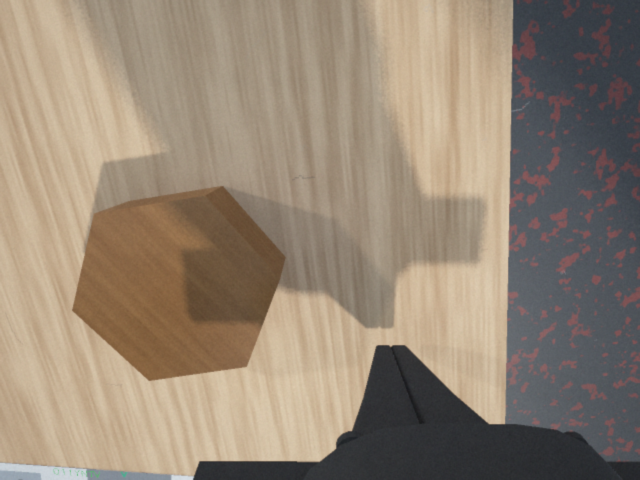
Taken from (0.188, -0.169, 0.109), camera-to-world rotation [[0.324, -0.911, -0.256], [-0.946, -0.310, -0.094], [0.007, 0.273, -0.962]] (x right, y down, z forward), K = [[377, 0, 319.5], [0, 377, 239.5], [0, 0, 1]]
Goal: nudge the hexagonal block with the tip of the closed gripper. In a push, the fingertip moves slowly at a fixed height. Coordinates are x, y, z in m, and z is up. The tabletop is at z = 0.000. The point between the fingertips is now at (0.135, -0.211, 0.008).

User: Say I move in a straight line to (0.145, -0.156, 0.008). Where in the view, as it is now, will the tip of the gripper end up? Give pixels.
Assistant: (224, 268)

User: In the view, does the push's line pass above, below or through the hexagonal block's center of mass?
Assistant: Above it

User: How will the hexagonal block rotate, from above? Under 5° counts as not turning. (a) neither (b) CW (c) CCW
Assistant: c

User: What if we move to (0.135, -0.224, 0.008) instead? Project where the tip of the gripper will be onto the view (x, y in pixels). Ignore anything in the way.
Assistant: (430, 361)
